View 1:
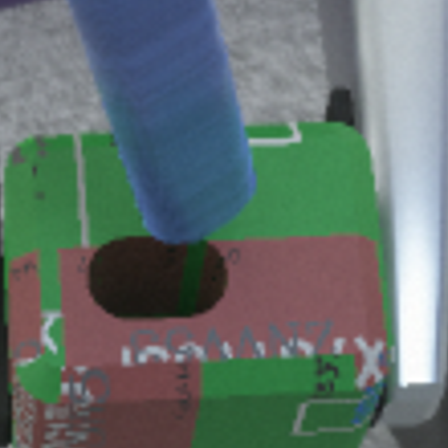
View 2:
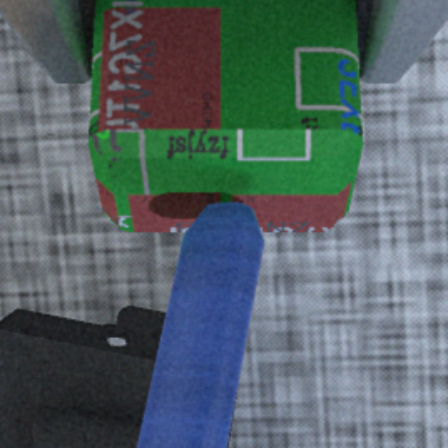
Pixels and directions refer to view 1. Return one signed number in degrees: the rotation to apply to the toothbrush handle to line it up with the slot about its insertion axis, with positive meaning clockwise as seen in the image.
27.1
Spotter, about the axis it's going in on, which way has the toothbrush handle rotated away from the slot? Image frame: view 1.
Counterclockwise
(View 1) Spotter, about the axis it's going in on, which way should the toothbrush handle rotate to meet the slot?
Clockwise
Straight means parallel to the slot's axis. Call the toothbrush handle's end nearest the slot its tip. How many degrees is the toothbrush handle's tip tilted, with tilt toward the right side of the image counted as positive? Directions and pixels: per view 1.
10.2°
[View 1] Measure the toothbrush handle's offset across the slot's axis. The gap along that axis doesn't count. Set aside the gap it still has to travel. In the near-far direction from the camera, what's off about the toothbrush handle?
It's too far from the camera.
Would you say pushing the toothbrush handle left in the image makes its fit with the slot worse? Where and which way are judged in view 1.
No
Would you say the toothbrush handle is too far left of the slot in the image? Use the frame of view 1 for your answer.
No
